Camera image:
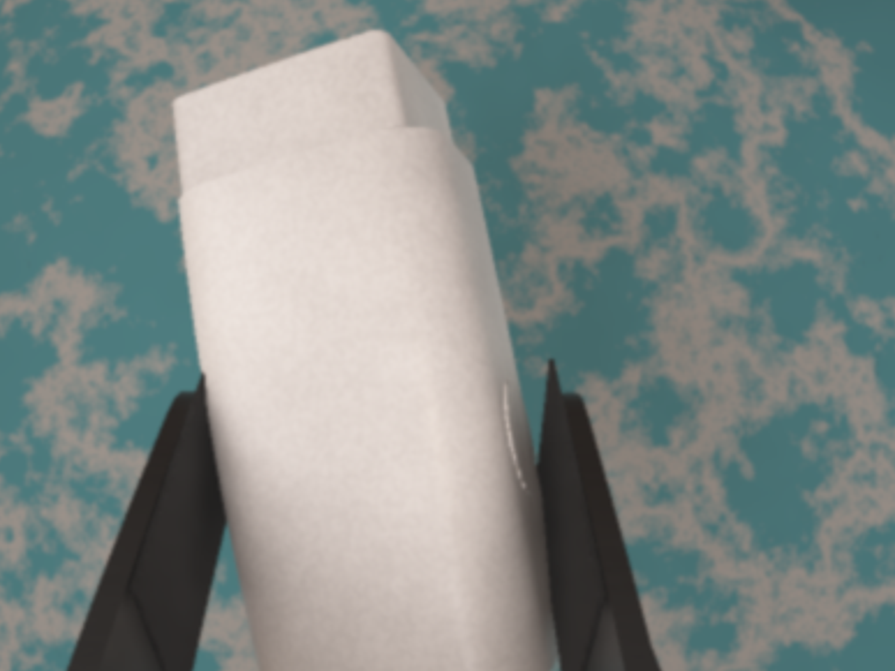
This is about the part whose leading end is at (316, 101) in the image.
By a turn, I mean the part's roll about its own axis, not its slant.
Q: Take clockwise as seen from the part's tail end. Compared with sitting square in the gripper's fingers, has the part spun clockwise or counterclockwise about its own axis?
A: counterclockwise
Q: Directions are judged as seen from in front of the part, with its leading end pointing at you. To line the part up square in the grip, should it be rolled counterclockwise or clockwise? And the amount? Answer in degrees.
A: 17° counterclockwise
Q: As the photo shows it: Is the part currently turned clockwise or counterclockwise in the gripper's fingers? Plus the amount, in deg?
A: 17° counterclockwise
